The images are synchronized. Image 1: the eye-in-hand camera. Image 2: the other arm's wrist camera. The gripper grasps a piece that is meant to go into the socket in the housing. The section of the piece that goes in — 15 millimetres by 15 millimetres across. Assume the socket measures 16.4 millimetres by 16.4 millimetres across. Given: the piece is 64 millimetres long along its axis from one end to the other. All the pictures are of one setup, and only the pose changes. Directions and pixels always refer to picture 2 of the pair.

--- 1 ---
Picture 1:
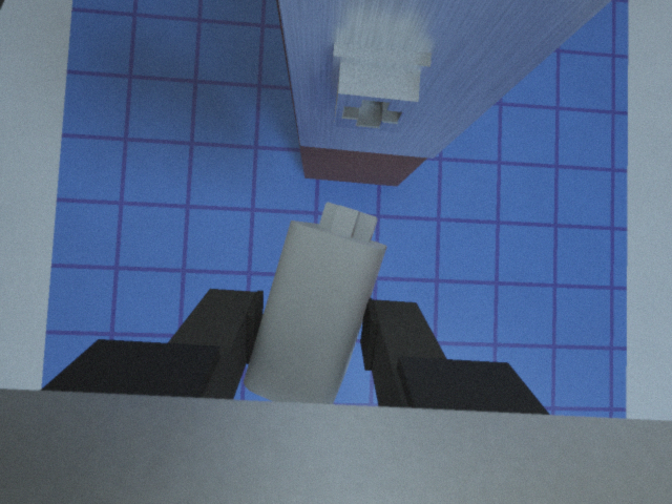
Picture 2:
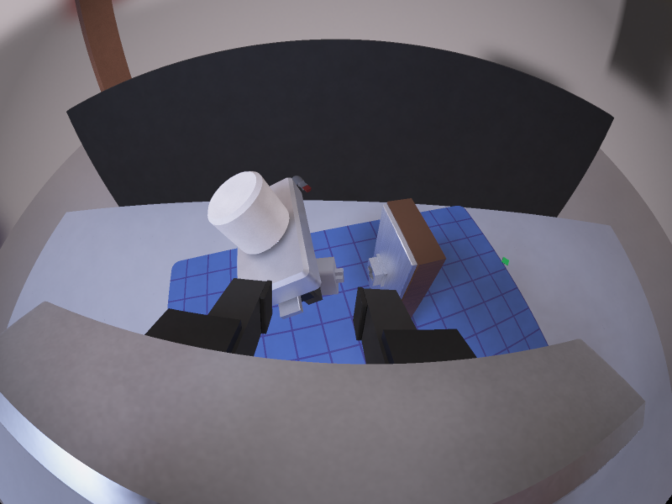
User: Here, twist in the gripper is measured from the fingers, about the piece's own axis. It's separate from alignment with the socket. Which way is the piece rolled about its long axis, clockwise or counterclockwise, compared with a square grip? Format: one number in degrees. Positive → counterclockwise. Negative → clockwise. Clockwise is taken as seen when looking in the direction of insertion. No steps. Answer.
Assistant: 14.5
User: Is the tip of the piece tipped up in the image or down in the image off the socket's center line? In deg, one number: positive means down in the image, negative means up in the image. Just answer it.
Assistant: 6.4
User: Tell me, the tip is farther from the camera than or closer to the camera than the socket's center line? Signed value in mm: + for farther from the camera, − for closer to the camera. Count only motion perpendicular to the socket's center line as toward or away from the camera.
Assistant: 2
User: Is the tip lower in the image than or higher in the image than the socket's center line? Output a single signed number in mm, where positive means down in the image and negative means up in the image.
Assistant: -3
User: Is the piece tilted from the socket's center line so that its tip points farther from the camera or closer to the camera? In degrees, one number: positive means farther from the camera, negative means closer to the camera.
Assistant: -13.9
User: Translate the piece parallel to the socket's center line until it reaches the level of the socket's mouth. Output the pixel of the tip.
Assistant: (369, 269)
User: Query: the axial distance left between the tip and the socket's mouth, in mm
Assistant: 28 mm

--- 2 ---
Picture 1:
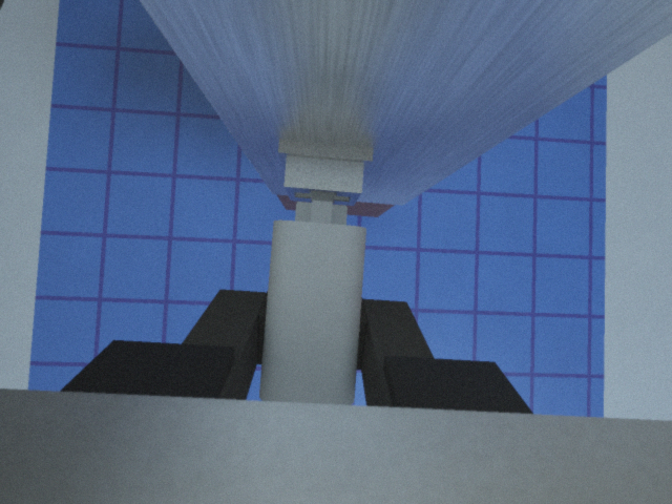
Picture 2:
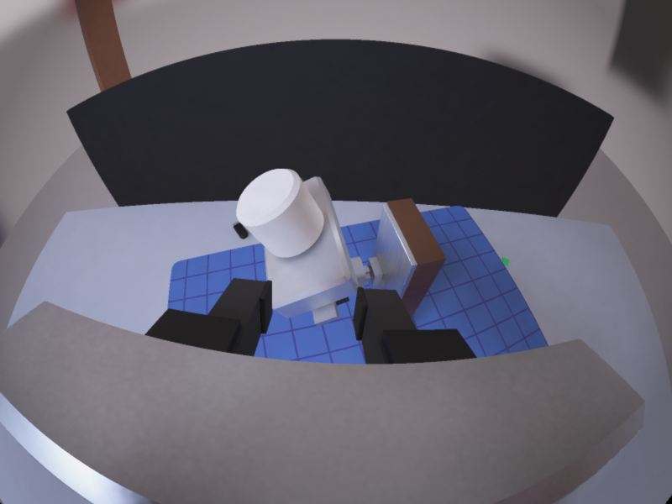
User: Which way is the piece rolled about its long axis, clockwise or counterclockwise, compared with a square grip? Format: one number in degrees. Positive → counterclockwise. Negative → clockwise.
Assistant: 0.0
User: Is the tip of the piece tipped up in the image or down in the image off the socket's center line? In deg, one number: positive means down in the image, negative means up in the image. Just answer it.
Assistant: 0.0
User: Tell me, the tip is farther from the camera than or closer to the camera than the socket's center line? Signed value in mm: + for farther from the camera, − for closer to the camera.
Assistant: 0
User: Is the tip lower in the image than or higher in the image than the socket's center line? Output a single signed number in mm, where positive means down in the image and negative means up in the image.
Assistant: 0
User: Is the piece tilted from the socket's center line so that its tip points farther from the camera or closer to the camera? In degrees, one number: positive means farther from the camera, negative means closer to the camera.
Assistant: 0.0
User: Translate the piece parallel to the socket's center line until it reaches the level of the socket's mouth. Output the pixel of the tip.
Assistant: (370, 272)
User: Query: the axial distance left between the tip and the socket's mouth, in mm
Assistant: 2 mm

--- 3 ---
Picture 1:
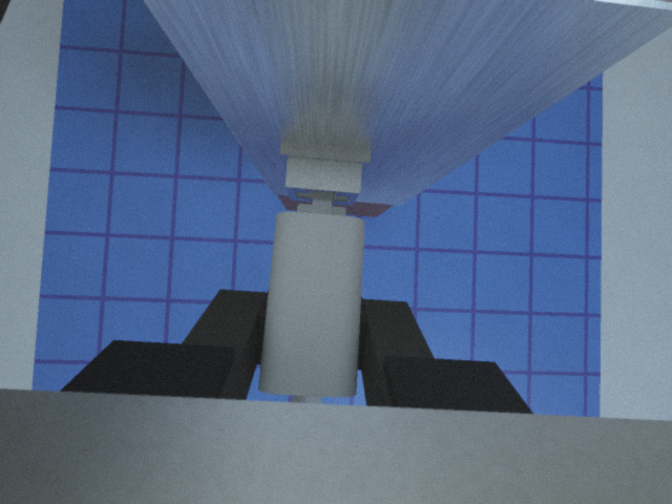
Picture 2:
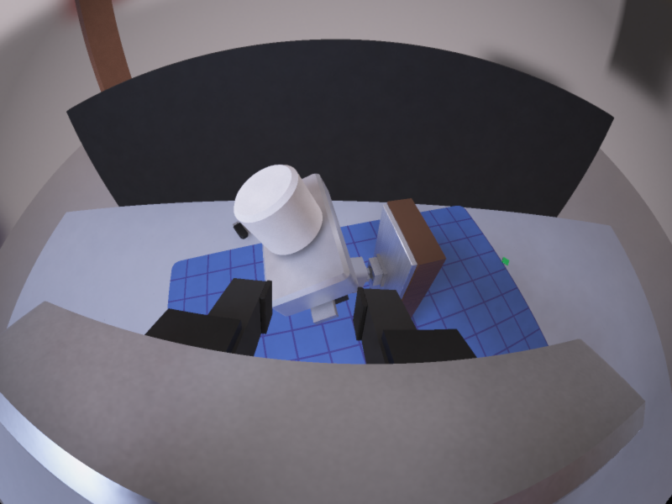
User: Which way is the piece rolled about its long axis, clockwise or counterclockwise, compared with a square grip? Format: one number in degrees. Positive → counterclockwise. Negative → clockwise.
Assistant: 0.0
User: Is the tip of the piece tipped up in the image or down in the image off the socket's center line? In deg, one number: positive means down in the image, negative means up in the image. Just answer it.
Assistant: 4.5
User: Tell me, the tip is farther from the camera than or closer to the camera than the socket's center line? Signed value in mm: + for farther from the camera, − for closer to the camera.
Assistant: 2
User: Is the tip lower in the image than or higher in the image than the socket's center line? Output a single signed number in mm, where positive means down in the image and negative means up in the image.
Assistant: 1
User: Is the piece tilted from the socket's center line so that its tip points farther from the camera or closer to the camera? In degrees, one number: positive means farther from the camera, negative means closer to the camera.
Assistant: 7.8
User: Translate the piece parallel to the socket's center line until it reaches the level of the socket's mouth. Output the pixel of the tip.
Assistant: (370, 273)
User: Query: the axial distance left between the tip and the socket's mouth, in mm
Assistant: 3 mm

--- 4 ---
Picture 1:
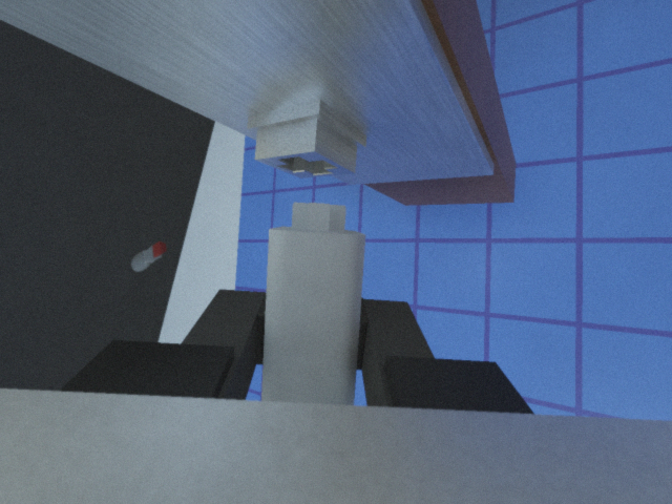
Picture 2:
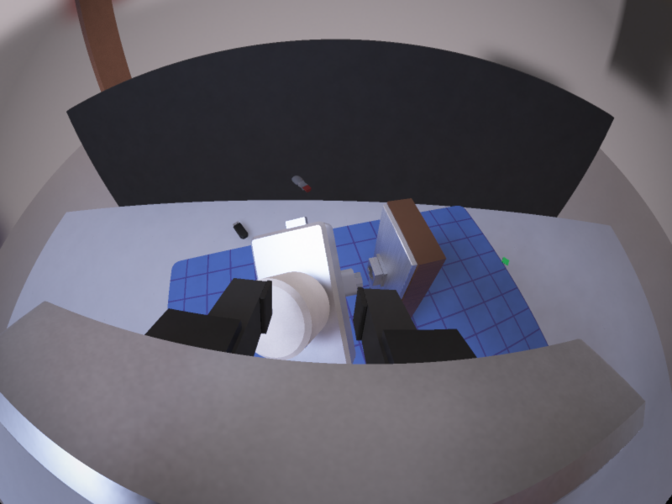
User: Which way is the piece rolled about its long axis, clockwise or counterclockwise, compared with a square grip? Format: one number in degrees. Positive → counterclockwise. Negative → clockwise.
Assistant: -0.1
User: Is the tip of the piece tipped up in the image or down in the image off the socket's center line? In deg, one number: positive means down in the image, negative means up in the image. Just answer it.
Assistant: -0.4
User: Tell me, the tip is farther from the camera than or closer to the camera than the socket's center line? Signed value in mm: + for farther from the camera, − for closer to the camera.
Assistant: -1
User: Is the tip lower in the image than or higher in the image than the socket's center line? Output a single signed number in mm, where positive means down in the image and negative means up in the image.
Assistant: 5
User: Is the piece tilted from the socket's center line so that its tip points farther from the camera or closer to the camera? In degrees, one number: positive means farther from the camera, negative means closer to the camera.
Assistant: -7.1
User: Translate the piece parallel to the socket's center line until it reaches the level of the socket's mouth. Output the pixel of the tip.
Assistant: (371, 277)
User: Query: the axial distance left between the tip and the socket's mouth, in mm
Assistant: 11 mm

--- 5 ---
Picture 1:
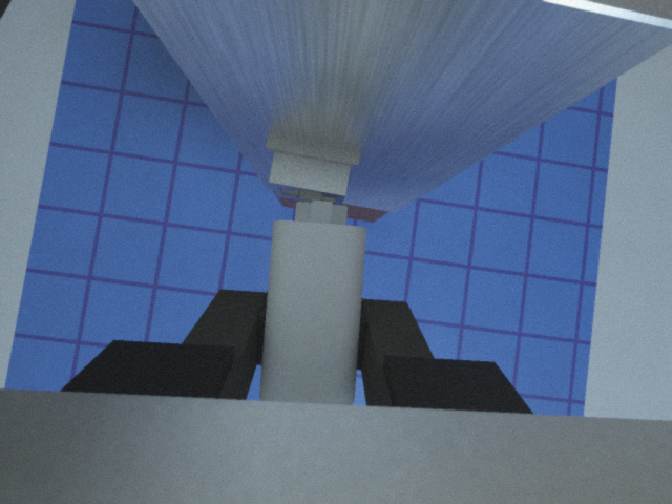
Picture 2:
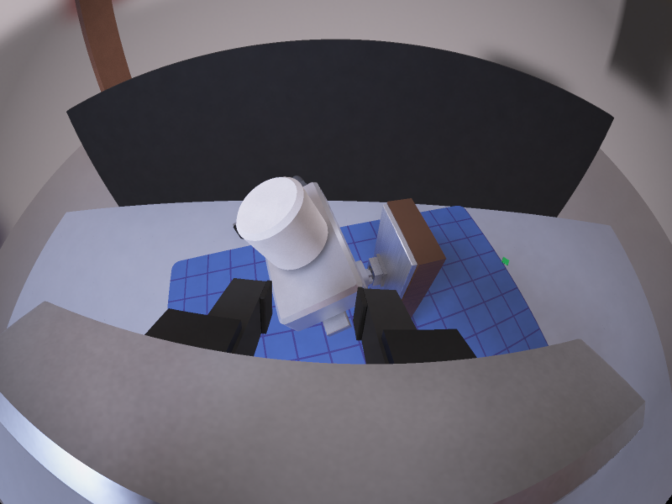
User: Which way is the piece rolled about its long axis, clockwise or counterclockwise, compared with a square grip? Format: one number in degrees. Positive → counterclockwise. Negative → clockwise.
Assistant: 0.0
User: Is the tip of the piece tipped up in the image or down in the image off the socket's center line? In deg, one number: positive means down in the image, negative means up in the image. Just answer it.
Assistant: -4.7
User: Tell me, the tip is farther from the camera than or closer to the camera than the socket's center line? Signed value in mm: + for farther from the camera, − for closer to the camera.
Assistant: -3
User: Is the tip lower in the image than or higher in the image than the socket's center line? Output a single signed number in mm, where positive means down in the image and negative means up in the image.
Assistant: 3
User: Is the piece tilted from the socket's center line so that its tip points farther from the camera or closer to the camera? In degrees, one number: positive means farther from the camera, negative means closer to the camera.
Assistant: 2.7
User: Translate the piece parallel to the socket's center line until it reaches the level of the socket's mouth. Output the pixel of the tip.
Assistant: (372, 275)
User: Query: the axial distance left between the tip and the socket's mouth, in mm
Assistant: 2 mm
